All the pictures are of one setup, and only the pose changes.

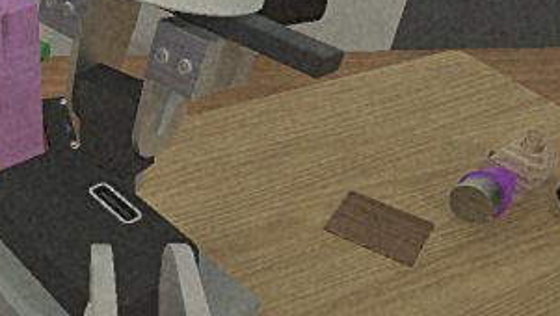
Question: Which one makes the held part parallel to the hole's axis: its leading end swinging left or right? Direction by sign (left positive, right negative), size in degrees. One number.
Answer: 2
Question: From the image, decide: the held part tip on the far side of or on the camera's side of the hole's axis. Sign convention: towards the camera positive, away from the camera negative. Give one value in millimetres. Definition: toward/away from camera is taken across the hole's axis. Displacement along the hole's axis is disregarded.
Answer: 0
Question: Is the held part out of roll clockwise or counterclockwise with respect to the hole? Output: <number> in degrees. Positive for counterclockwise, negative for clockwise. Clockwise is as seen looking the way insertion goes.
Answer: 11
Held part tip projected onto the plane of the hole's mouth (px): (115, 202)

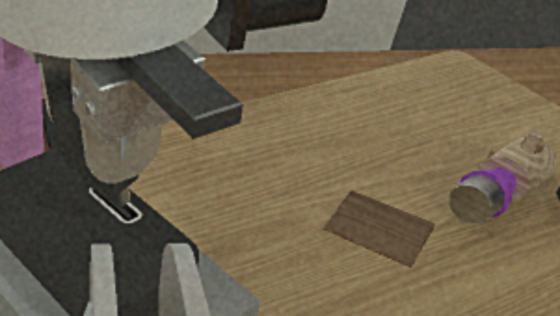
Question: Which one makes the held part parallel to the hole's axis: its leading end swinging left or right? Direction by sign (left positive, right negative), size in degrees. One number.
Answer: 8
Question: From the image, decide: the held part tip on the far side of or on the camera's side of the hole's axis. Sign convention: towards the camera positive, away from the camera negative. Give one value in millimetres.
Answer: 7
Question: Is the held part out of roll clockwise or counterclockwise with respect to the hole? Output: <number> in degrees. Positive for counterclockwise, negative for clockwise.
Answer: 6
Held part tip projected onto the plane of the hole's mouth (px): (103, 215)

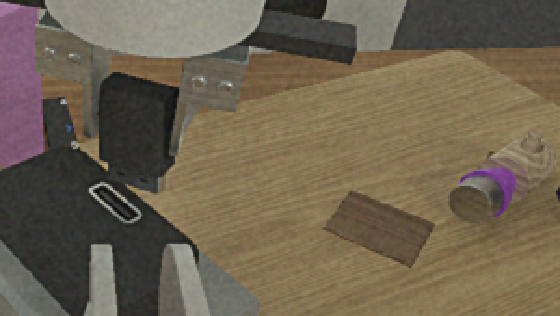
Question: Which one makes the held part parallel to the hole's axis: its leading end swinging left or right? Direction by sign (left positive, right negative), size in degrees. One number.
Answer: 3
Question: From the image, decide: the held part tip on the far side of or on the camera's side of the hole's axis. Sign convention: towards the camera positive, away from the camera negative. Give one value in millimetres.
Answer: -4
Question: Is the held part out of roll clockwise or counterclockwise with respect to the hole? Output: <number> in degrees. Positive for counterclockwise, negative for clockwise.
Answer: 21
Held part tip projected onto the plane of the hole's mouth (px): (135, 196)

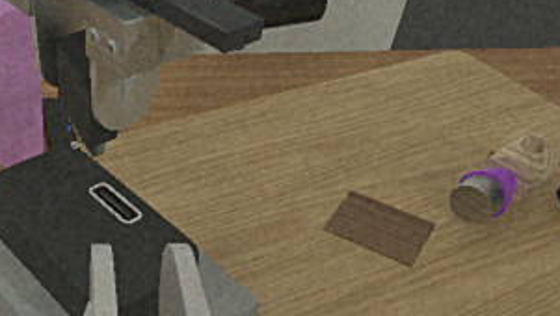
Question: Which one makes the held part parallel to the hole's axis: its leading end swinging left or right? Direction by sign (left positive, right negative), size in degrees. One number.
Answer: -1
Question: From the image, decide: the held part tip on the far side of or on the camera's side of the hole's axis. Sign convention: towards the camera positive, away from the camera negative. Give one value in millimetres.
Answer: -16
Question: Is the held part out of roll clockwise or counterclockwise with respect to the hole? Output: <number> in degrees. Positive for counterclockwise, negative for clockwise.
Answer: -9
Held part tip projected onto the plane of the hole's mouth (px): (86, 174)

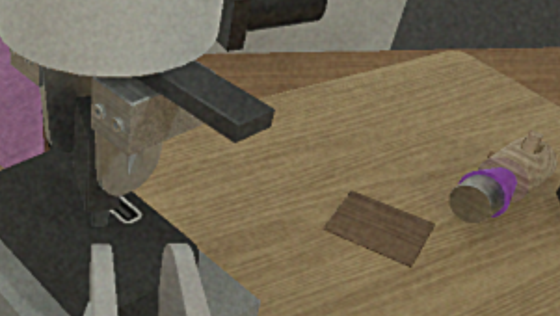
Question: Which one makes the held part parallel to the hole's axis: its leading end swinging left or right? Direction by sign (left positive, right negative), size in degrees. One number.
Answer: -2
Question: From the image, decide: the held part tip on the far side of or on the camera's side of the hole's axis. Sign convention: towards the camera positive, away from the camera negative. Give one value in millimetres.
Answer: 5
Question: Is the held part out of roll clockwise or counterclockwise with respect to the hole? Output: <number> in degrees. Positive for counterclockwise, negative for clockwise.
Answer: -25
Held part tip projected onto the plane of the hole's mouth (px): (93, 211)

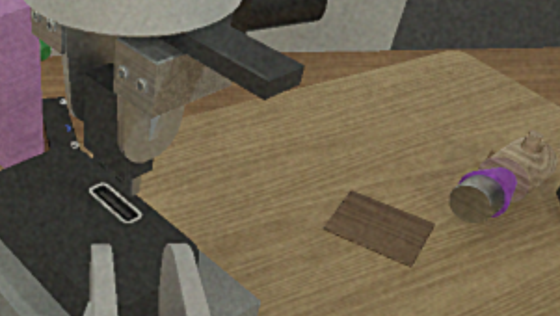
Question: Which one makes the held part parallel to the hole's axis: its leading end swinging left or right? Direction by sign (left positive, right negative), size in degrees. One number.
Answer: 0
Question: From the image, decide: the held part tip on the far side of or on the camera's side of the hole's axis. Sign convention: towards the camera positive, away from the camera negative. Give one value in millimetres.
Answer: 0
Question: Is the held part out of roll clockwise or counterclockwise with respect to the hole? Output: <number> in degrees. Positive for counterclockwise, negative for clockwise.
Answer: 0
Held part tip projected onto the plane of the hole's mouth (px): (115, 202)

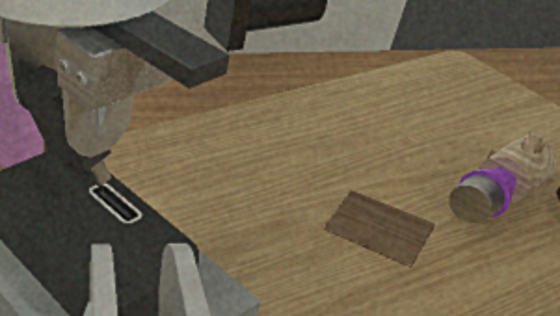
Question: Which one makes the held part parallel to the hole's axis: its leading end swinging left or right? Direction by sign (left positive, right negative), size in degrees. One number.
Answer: 22
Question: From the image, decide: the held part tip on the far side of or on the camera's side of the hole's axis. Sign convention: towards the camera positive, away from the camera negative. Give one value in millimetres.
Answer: -1
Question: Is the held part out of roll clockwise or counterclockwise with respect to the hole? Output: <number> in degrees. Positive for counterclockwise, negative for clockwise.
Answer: 0
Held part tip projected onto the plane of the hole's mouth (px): (88, 199)
